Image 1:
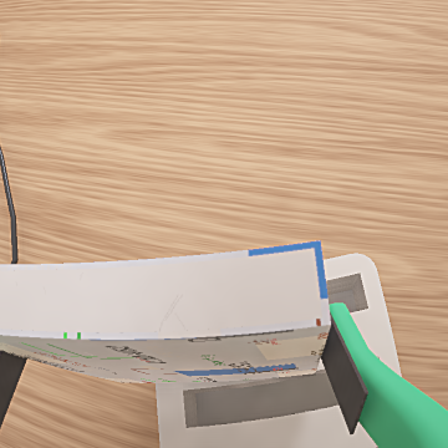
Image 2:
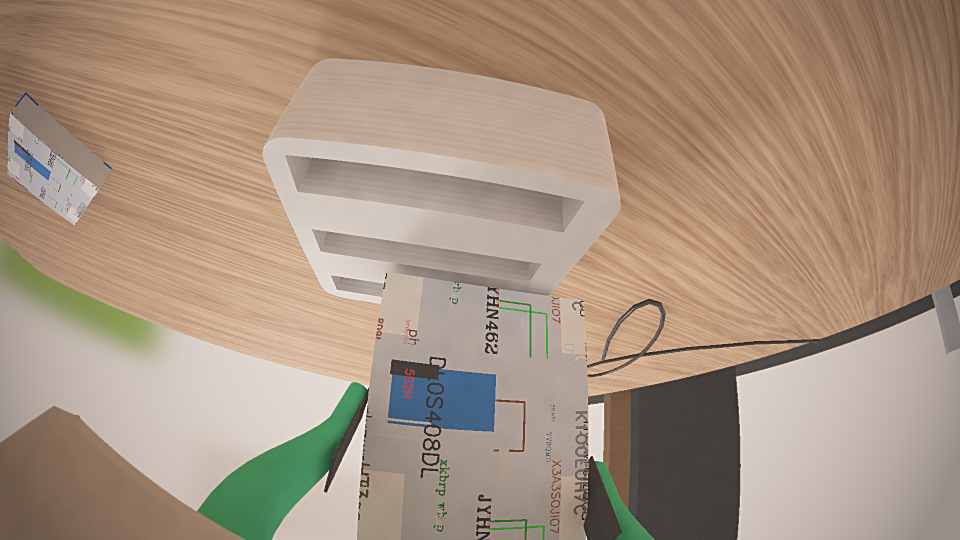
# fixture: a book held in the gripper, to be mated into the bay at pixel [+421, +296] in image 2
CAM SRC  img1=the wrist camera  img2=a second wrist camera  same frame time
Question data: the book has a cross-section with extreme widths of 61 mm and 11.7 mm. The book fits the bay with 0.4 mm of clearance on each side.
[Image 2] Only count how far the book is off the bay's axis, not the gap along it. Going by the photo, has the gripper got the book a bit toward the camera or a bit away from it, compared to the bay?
A bit toward the camera, 13.9 mm.

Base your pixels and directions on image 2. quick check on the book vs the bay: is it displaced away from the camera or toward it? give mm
toward the camera, 13.9 mm

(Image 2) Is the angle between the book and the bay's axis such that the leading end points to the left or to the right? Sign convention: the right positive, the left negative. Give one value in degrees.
-2.0

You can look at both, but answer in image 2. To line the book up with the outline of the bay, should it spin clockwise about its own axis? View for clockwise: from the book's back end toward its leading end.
No

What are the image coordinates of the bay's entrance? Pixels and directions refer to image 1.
x=271, y=310

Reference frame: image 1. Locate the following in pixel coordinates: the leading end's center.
x=214, y=363

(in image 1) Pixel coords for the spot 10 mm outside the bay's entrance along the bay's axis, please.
x=270, y=303

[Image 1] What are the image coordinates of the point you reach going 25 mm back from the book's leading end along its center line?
x=197, y=354

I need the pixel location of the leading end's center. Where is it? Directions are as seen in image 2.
x=485, y=294

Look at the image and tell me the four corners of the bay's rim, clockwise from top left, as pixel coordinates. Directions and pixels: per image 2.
x=330, y=275, x=514, y=302, x=505, y=314, x=336, y=289

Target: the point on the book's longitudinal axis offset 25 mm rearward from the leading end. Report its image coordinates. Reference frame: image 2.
x=482, y=376

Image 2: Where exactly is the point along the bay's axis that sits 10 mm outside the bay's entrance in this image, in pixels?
x=417, y=324

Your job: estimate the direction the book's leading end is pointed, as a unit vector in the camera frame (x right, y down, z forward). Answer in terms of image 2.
[0.05, -0.89, 0.45]

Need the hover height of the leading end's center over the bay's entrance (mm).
2.5

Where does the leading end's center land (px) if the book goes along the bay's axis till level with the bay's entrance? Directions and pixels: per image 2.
x=486, y=287

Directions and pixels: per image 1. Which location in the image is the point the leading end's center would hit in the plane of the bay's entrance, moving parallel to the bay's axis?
x=215, y=364

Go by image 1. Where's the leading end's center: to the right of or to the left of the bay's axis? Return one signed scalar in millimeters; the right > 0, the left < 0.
-18.4

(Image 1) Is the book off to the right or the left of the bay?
It's off to the left.
